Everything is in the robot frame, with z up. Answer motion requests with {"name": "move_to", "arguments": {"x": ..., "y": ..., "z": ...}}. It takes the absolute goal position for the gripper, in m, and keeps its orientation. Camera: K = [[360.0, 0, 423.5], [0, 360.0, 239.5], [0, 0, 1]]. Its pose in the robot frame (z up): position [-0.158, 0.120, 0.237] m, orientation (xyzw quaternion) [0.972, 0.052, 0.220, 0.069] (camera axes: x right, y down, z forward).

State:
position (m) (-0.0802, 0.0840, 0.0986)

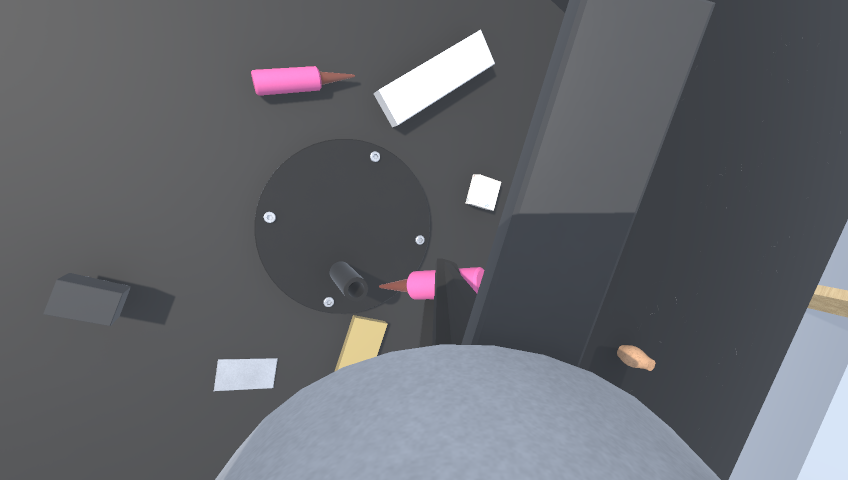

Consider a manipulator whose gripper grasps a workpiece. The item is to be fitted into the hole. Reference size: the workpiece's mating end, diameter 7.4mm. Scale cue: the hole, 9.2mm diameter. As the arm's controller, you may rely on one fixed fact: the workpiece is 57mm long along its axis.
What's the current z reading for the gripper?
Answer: 0.0986 m
